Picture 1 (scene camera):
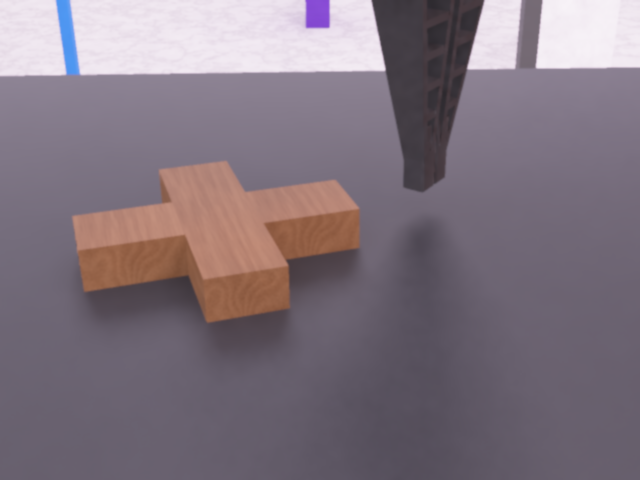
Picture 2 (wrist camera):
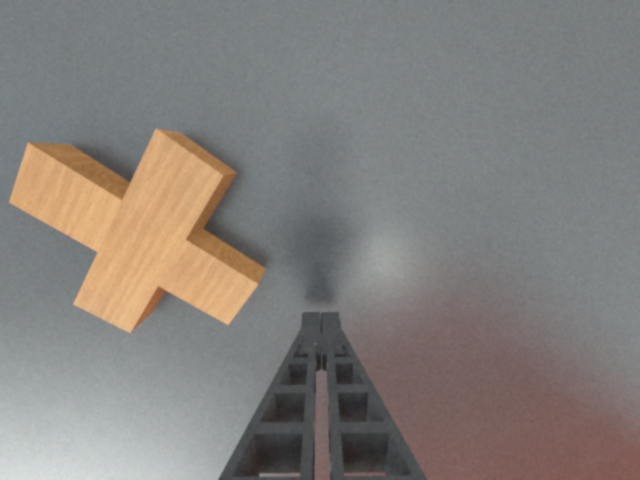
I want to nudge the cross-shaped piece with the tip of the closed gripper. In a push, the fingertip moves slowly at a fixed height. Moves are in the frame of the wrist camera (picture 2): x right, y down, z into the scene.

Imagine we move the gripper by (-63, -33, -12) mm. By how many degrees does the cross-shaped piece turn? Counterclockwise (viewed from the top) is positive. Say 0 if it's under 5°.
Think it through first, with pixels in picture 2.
The push goes from (320, 319) to (192, 259).
In picture 2, it goes mostly left.
The center of mass is at (153, 239).
The push's line passes through the center of mass.
Pushing left, through the center of mass, slides it with almost no turn.
Answer: 0

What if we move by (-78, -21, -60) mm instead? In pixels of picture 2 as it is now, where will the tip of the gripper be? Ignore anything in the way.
(48, 317)

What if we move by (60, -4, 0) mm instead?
(432, 312)

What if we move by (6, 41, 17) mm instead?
(331, 377)
